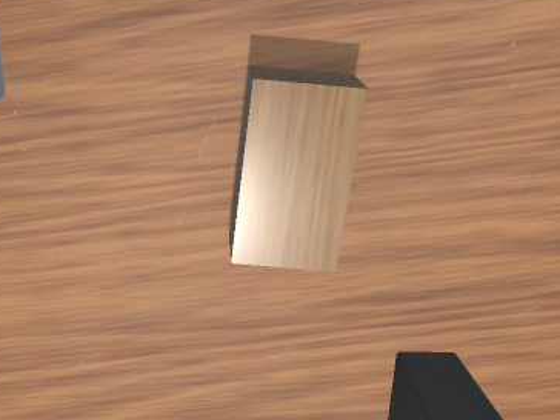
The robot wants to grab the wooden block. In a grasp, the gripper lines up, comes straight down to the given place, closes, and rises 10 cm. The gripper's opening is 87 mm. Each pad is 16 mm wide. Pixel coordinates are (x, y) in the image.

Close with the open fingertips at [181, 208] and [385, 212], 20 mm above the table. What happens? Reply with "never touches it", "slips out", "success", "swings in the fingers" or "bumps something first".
success
